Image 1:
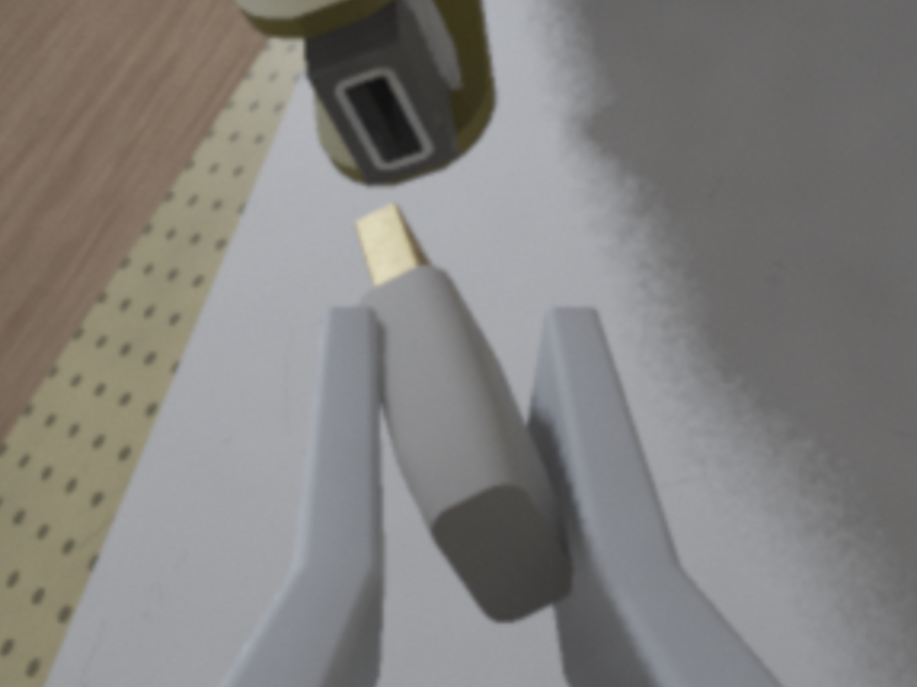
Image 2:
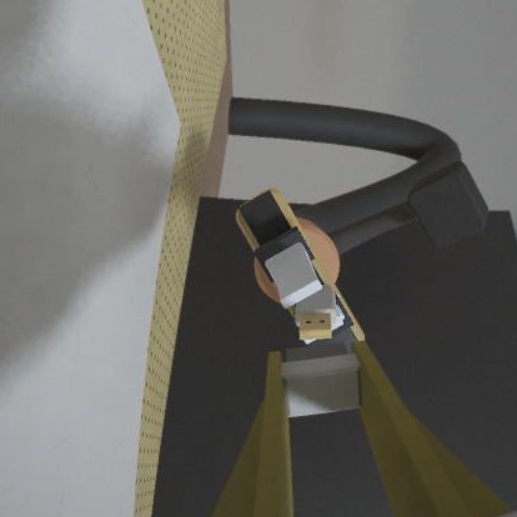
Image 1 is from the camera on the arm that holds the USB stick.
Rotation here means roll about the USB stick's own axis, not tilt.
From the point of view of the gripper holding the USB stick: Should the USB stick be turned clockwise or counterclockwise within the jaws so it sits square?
Clockwise

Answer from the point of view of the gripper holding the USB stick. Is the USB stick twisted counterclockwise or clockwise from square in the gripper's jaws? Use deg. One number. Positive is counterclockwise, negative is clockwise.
+26

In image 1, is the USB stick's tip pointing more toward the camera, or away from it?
Away
